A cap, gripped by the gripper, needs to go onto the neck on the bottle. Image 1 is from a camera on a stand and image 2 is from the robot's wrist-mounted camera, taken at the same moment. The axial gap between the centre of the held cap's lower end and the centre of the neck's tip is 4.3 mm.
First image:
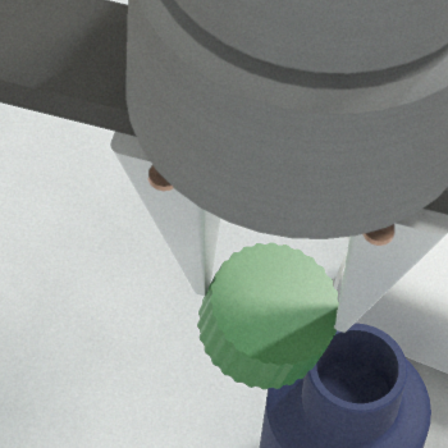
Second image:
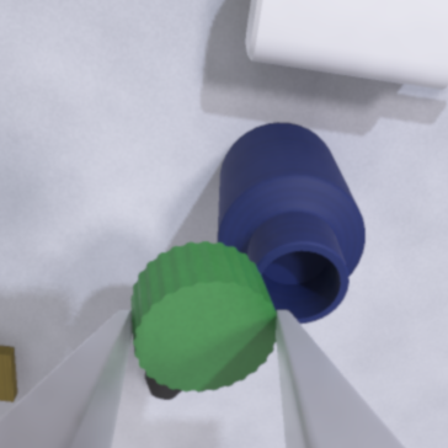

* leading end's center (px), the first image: [261, 328]
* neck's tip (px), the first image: [357, 366]
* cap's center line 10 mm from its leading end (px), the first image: [273, 307]
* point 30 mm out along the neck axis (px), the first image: [375, 285]
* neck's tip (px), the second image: [299, 286]
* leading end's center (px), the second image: [198, 297]
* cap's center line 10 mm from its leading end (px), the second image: [206, 333]
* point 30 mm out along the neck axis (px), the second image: [323, 401]
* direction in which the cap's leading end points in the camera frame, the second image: [-0.19, -0.56, 0.81]
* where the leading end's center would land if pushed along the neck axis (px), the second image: [199, 284]
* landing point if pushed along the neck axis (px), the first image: [259, 339]
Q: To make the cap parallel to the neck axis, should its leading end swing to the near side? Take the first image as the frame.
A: yes
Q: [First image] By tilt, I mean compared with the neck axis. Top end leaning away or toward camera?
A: toward
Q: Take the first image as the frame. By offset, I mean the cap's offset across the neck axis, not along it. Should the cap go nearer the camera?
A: Yes
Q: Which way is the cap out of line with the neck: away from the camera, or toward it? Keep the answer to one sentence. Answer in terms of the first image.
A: It is out of line away from the camera.
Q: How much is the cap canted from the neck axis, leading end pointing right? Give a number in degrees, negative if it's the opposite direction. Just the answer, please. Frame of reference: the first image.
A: -10
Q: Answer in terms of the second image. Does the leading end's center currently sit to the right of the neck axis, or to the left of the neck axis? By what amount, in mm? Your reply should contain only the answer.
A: left, 19.2 mm
